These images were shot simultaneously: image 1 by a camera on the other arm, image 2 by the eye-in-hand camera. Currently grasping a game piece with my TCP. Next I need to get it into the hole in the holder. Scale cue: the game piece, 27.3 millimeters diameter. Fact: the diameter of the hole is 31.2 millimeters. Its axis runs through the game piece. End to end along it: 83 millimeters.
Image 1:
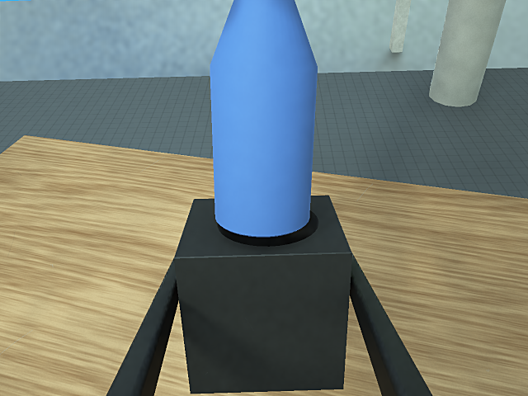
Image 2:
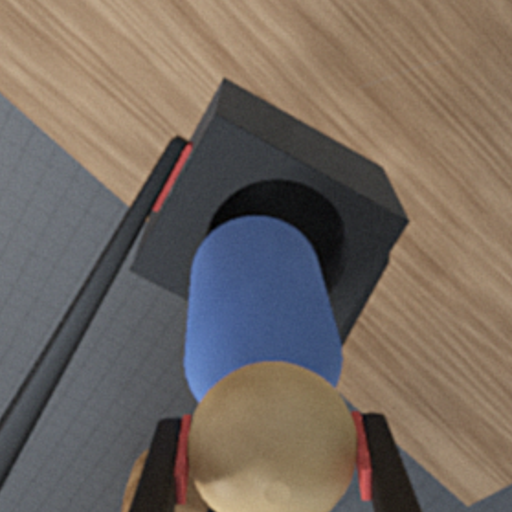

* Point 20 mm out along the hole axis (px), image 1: (266, 159)

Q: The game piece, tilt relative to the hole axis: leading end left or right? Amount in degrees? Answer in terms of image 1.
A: Left, 2°

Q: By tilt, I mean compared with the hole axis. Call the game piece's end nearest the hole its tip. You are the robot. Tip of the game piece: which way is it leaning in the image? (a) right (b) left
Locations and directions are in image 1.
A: b

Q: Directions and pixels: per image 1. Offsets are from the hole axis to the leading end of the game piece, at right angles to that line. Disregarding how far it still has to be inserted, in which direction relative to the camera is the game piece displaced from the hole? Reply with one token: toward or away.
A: toward

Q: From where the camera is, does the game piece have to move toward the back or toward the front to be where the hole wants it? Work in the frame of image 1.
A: back

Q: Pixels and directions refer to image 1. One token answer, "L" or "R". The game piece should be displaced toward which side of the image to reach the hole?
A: R

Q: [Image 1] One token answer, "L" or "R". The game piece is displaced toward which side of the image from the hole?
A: L
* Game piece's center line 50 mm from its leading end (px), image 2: (266, 382)
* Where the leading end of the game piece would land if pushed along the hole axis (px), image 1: (262, 230)
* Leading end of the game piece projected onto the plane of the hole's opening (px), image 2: (255, 269)
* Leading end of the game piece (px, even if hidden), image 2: (255, 276)

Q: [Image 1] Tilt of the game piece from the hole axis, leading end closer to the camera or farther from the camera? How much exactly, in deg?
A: Closer, 1°
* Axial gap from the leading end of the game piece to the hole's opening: 5 mm
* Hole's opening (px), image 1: (267, 221)
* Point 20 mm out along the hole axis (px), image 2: (278, 281)
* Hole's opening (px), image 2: (276, 249)
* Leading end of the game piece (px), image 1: (262, 216)
